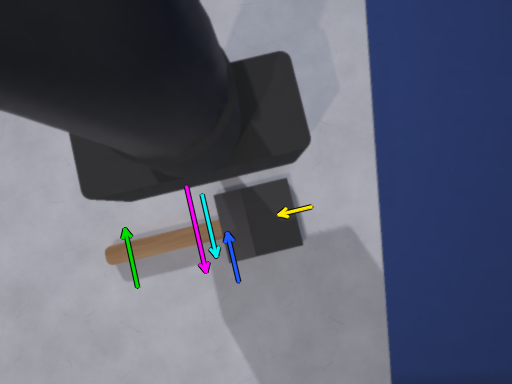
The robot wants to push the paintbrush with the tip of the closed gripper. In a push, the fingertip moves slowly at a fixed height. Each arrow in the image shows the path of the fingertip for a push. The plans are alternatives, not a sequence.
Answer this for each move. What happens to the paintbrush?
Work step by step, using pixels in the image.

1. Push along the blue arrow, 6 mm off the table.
Center of mass: (226, 227)
Path: (238, 281) to (227, 233)
Looking along the push, its line passes 1 mm left of the center of mass.
That leaves almost no lever to turn it.
Answer: It slides along with almost no turn.

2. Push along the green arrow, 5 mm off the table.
Center of mass: (226, 227)
Path: (137, 286) to (125, 229)
Looking along the push, its line passes 95 mm left of the center of mass.
Pushing on the left turns it clockwise.
Answer: It slides, and turns clockwise by about 20° (seen from above).
